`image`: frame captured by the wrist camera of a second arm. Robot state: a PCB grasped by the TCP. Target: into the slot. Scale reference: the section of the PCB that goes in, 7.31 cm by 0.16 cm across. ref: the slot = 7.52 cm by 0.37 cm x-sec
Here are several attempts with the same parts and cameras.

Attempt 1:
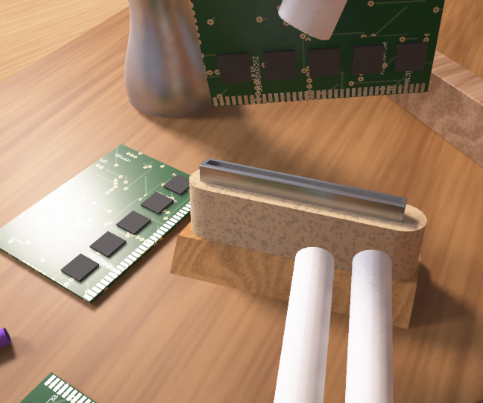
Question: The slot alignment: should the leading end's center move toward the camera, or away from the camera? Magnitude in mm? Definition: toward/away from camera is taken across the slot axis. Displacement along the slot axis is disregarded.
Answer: Away, 1.3 mm
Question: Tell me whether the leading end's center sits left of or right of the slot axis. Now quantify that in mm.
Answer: Right, 4.5 mm
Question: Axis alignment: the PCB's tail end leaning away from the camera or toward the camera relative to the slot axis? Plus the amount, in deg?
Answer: Toward, 21°
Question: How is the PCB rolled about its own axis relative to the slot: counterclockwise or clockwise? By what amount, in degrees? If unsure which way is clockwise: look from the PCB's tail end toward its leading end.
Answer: Counterclockwise, 22°
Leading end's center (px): [322, 98]

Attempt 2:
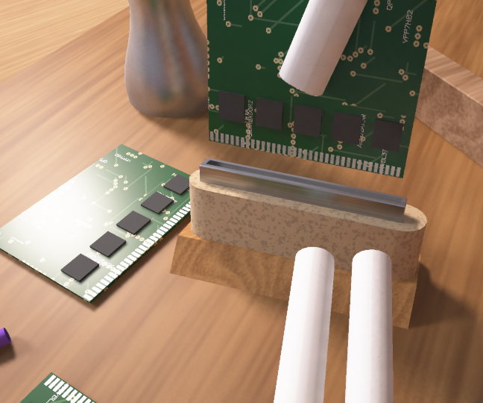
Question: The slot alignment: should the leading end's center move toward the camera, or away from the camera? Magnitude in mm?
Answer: 0.0 mm
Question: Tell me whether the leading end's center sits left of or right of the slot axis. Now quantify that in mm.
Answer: 0.0 mm
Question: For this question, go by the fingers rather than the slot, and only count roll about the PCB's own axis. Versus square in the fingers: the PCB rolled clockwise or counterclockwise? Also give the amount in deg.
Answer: 0°
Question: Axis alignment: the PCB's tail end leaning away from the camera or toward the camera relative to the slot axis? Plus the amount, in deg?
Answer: 0°
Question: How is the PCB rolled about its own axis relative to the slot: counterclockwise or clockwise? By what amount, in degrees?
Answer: 0°
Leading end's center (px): [303, 158]
